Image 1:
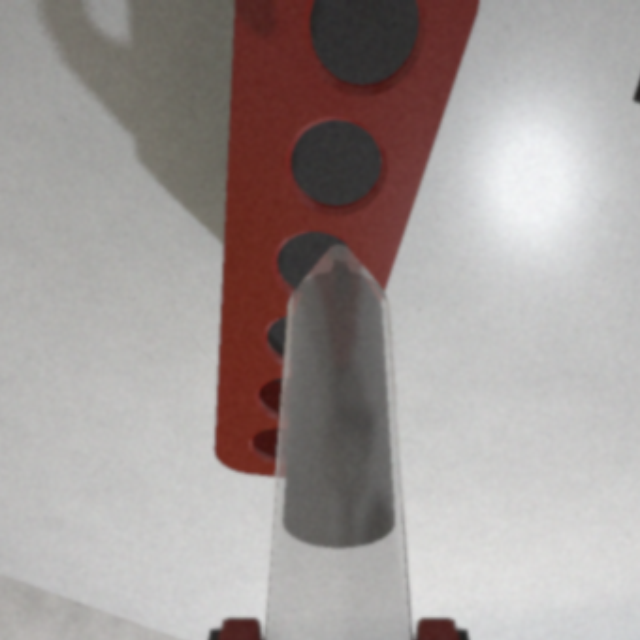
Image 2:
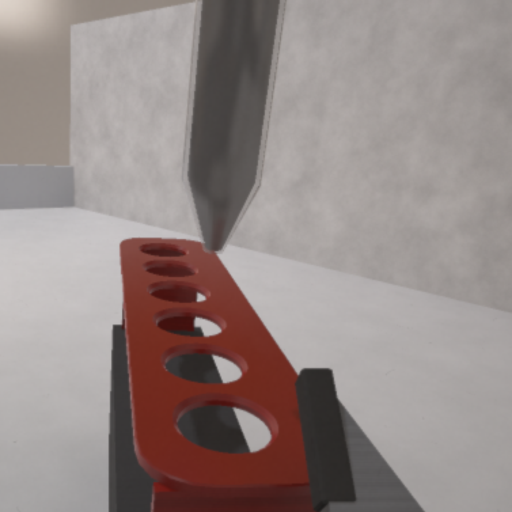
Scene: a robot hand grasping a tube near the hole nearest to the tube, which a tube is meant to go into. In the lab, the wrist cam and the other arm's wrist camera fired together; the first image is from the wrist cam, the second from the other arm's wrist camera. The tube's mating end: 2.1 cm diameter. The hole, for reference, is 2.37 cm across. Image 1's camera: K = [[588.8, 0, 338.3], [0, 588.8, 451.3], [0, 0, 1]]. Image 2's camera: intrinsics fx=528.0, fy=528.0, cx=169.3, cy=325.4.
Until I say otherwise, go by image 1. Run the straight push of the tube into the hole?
Yes. It's lined up and straight, so guide it straight in.
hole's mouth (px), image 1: (336, 169)
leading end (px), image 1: (339, 254)
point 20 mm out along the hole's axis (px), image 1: (335, 215)
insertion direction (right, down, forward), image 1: [0.00, -0.82, 0.57]
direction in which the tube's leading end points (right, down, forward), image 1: [0.00, -0.82, 0.57]
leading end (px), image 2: (213, 251)
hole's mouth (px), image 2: (204, 362)
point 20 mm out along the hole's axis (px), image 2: (210, 300)
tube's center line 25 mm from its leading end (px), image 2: (223, 157)
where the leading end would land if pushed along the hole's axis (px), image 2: (201, 361)
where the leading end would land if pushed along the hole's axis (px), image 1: (339, 171)
